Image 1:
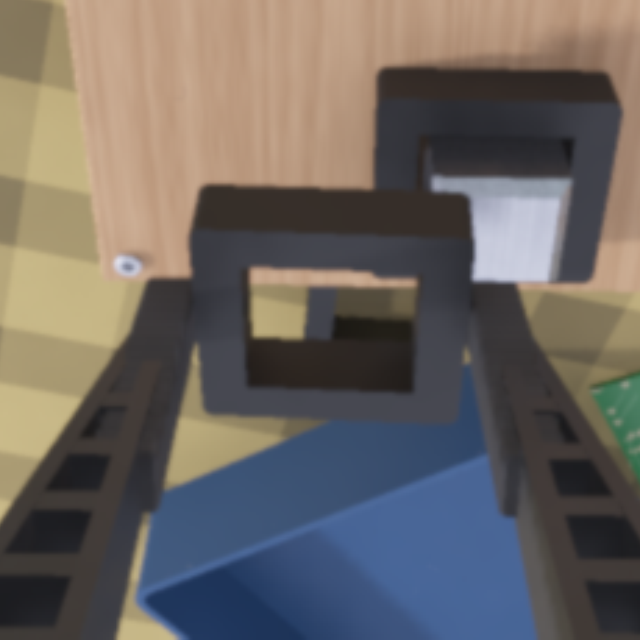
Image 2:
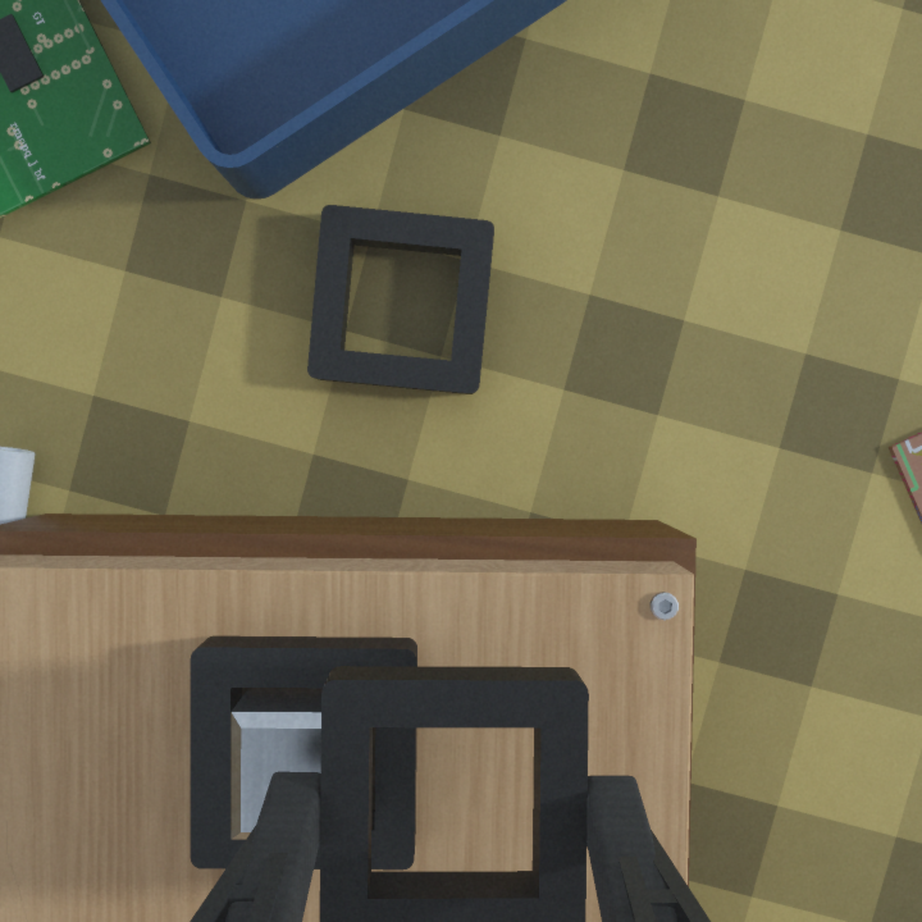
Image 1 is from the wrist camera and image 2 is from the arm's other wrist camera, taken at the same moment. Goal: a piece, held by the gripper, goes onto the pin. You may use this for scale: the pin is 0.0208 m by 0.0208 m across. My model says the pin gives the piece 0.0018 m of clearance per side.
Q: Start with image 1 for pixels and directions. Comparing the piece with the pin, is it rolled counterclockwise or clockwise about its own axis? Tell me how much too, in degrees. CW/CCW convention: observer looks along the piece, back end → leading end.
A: 0.0°
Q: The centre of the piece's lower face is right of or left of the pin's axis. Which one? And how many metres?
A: left, 0.0251 m
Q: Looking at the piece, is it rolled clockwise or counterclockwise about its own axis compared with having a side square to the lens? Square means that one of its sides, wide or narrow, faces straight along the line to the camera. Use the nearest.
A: counterclockwise
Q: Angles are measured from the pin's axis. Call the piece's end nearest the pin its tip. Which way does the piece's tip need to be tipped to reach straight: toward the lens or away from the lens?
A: Away from the lens, by 1.6°.
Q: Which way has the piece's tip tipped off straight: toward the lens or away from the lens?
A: Toward the lens, by 1.6°.
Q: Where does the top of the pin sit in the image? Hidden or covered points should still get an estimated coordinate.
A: (498, 240)
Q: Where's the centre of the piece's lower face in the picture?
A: (333, 283)
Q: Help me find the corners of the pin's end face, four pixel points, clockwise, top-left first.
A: (446, 196), (559, 199), (547, 281), (440, 279)
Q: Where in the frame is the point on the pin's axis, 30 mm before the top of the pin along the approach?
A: (527, 410)
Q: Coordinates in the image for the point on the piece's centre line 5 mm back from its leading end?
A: (331, 310)
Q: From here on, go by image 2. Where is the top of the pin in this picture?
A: (294, 780)
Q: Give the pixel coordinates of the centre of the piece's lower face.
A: (452, 791)
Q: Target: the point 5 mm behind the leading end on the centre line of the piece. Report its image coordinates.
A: (453, 803)
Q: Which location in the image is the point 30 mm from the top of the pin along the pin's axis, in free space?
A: (258, 866)
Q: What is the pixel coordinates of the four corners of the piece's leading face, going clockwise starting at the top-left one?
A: (328, 665), (579, 666), (576, 915), (325, 916)
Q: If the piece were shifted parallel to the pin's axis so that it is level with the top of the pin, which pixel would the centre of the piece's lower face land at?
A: (452, 772)
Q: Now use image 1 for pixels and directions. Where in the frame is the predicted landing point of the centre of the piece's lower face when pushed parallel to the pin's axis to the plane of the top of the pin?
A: (334, 244)
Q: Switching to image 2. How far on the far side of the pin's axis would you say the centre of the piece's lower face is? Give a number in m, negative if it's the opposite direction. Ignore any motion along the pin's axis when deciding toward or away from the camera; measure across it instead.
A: -0.0062
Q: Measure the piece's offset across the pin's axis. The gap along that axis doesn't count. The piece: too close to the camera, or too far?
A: Too close
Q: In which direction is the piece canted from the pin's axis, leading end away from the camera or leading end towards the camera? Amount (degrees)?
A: away, 1.8°
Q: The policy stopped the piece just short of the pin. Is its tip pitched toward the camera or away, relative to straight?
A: Its tip is pitched away from the camera.
